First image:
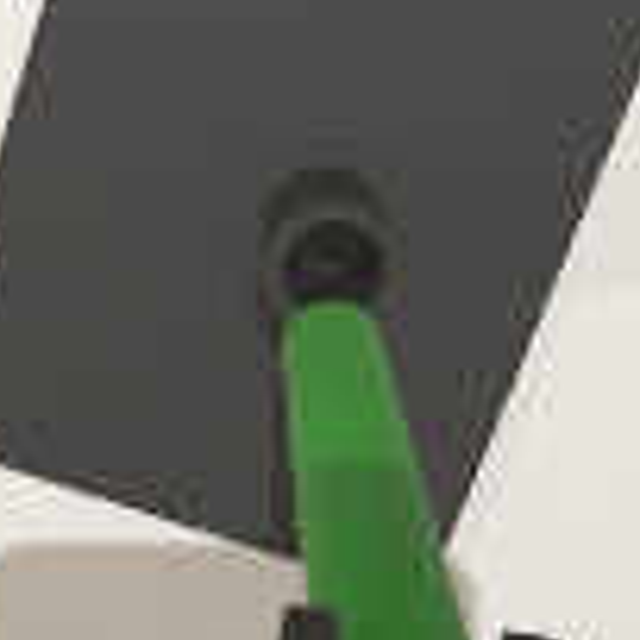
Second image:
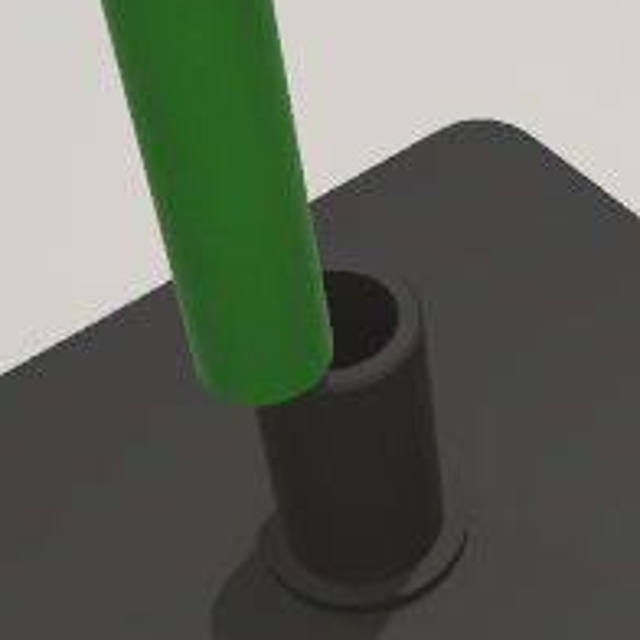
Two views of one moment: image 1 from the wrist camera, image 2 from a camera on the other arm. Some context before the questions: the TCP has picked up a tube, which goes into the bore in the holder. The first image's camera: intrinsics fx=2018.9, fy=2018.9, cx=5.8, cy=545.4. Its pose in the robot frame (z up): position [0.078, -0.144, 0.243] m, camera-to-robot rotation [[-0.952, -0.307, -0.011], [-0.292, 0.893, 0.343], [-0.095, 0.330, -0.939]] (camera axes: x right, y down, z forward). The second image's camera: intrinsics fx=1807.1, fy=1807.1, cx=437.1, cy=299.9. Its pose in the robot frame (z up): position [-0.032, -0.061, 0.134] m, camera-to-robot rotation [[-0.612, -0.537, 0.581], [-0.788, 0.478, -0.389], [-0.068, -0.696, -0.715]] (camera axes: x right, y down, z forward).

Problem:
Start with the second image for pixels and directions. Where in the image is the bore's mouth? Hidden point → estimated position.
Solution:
(331, 319)
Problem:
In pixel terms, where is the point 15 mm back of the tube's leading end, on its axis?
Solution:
(231, 202)
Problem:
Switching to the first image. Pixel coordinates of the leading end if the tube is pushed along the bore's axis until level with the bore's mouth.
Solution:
(329, 341)
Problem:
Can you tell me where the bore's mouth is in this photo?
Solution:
(333, 270)
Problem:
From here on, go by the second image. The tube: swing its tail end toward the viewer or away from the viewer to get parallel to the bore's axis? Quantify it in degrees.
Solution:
0 degrees
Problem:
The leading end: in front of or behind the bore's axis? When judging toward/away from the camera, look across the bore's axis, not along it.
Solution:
in front
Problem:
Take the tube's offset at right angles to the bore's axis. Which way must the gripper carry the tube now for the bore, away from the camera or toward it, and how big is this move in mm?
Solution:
Away from the camera, 5 mm.
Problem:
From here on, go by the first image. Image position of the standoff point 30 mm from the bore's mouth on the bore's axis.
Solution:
(352, 338)
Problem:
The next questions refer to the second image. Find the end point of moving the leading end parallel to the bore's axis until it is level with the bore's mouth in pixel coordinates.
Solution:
(270, 381)
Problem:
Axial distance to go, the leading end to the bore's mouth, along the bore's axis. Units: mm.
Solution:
3 mm
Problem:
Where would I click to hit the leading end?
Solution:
(264, 353)
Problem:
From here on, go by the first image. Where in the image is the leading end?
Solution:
(331, 348)
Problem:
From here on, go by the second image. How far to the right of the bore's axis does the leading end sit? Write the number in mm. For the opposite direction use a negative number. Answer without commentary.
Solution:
-5
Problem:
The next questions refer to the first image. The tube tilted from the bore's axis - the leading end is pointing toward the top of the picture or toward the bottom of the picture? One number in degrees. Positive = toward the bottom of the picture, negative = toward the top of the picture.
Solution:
0
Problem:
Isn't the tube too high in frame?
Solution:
No
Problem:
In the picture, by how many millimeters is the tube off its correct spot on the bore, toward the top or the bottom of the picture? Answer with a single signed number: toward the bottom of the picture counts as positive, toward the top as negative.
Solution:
+7 mm
